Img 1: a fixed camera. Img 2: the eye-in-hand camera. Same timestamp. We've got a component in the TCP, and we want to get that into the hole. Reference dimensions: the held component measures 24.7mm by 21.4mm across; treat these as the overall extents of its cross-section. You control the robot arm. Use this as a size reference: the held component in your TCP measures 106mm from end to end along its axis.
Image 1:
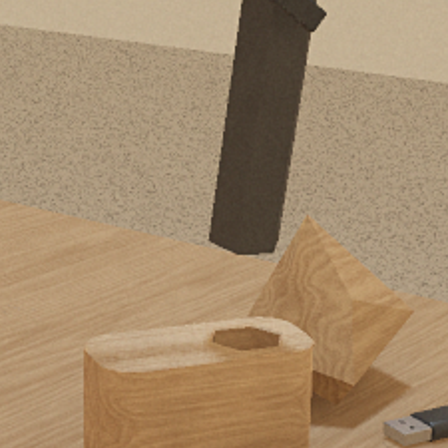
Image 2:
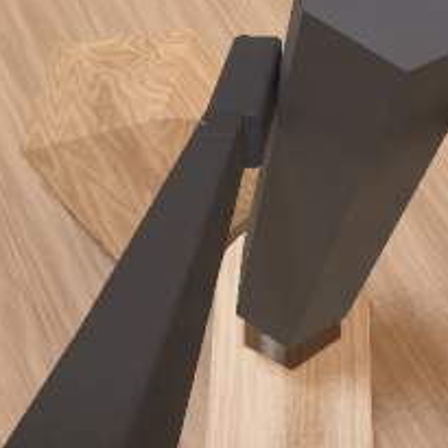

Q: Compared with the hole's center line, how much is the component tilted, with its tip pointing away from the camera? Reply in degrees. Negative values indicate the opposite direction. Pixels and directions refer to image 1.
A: 7
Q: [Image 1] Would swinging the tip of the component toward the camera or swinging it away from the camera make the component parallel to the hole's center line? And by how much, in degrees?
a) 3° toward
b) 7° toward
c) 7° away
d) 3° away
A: b
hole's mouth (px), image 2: (292, 311)
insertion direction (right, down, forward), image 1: [-0.02, 0.98, 0.22]
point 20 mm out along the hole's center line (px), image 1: (247, 279)
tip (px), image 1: (243, 240)
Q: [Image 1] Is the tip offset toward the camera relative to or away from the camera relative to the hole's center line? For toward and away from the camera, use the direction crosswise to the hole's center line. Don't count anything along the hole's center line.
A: toward
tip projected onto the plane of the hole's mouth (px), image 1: (241, 339)
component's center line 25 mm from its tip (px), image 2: (309, 239)
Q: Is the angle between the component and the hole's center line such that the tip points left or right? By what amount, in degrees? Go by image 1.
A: 6° left
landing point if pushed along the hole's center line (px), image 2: (301, 323)
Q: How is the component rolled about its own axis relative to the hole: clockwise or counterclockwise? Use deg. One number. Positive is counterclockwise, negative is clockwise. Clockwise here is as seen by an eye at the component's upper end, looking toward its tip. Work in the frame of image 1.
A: -3
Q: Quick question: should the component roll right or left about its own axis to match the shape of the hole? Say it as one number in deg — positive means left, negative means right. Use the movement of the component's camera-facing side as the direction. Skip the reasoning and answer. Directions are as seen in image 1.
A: -3
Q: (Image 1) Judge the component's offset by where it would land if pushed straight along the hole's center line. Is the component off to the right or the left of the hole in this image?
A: The left
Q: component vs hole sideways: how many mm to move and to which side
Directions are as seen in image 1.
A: 1.7 mm, right
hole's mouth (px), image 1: (246, 336)
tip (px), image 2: (293, 283)
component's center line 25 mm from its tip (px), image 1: (254, 169)
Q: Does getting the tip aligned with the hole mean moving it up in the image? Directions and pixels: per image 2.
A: yes
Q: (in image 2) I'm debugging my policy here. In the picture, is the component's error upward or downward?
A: Downward
